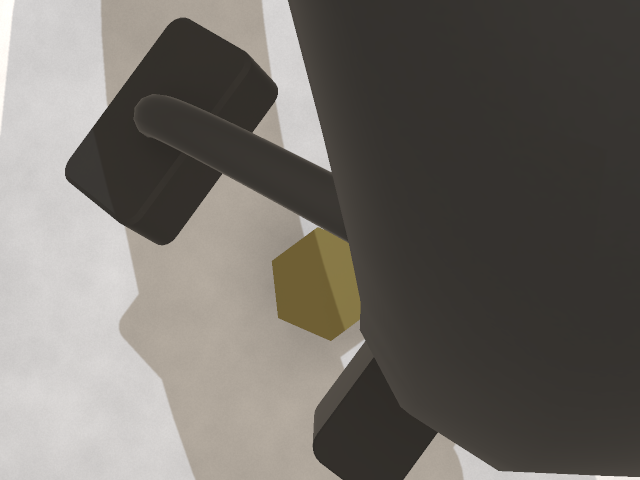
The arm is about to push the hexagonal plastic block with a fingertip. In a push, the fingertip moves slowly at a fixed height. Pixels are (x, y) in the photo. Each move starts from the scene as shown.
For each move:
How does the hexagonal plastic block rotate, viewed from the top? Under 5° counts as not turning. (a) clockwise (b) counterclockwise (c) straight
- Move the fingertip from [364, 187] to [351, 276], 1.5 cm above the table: a
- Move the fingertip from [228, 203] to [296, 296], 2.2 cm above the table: b
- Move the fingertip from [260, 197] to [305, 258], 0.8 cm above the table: c
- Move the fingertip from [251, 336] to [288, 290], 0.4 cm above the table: a
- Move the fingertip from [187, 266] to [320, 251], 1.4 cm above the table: a
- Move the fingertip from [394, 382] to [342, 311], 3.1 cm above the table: c
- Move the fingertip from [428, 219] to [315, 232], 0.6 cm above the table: b
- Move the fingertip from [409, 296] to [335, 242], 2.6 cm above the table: b
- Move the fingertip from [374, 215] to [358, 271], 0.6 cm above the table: a
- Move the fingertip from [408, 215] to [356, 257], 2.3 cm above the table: c
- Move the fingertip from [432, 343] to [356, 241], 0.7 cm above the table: b
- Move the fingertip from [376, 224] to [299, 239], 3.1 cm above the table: b
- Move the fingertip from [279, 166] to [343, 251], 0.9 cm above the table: a
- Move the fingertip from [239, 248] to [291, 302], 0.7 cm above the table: b
